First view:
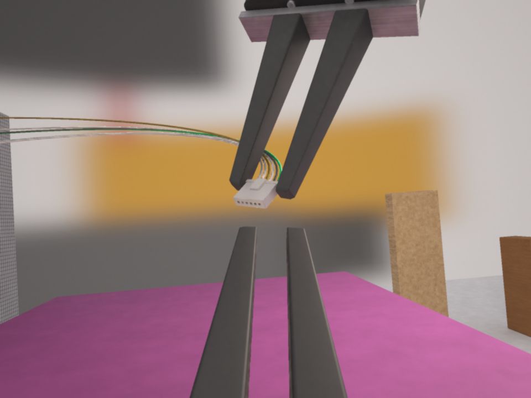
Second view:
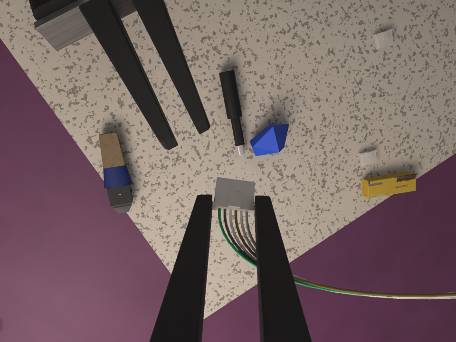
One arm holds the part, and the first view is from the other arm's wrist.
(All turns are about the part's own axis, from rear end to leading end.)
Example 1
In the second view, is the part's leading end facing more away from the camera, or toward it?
away
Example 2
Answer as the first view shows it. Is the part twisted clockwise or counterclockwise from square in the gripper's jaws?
counterclockwise
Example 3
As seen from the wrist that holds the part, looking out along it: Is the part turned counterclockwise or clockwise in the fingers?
clockwise
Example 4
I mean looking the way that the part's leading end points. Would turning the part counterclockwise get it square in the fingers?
yes
